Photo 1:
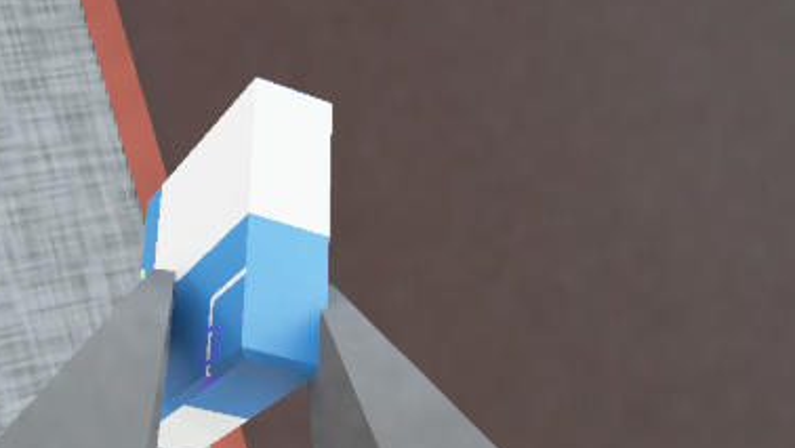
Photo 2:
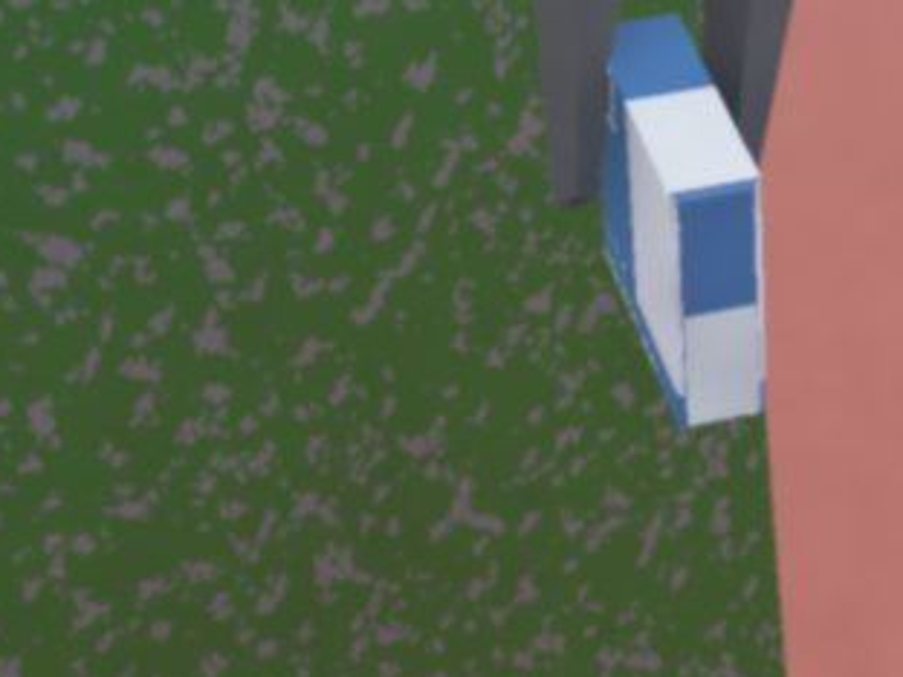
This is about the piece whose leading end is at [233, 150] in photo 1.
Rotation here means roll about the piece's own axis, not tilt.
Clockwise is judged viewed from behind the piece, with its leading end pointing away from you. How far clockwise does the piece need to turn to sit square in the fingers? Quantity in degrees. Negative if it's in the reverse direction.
-22
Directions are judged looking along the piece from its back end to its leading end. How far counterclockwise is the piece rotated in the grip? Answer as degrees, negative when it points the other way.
-22
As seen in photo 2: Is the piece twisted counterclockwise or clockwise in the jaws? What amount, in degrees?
22° counterclockwise
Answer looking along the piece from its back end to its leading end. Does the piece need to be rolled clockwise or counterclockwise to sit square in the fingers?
Counterclockwise
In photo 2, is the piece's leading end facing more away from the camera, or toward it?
Toward
